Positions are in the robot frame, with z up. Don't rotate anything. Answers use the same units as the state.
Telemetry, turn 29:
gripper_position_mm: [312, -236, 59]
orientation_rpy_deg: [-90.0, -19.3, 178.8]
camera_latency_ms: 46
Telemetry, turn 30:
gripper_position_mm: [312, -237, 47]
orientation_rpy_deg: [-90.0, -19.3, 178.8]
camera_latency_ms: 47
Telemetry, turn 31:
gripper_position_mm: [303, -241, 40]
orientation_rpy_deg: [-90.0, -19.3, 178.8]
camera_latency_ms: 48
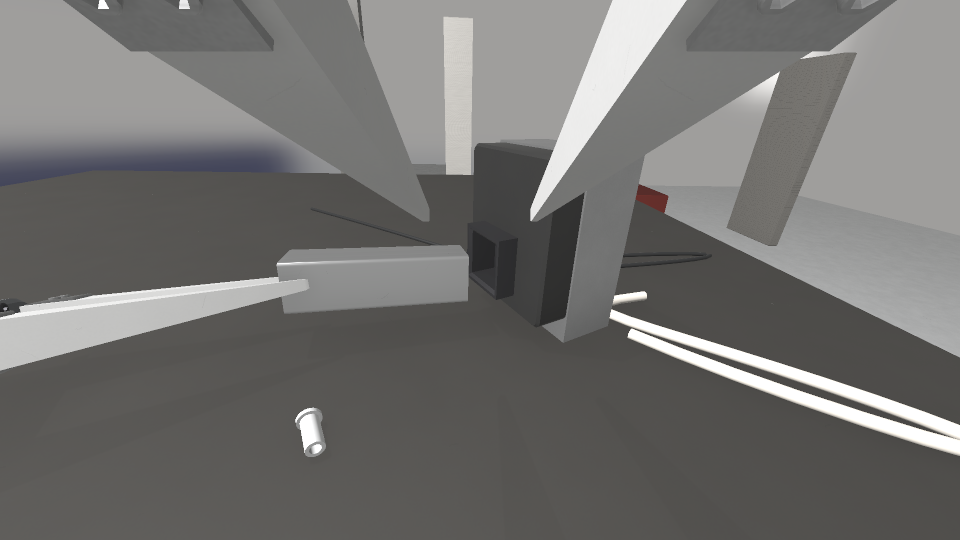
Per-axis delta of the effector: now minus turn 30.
[-9, -4, -7]

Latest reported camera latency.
48 ms

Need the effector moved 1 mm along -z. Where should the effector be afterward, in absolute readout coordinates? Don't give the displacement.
[303, -241, 39]
